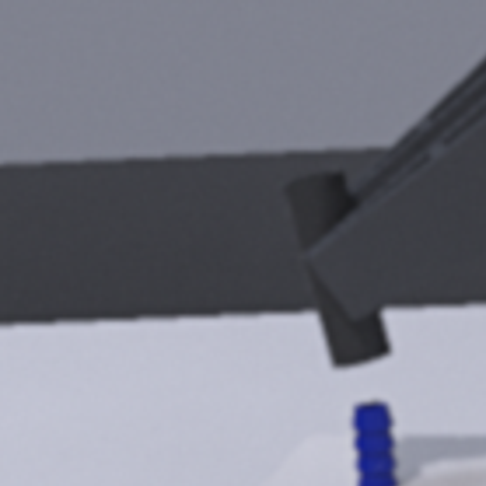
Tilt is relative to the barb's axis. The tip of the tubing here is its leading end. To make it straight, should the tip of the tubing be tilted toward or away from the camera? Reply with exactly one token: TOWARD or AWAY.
AWAY

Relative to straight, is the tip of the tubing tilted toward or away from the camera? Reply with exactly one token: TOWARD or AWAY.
TOWARD

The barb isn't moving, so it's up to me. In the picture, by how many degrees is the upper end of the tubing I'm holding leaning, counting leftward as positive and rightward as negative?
11°
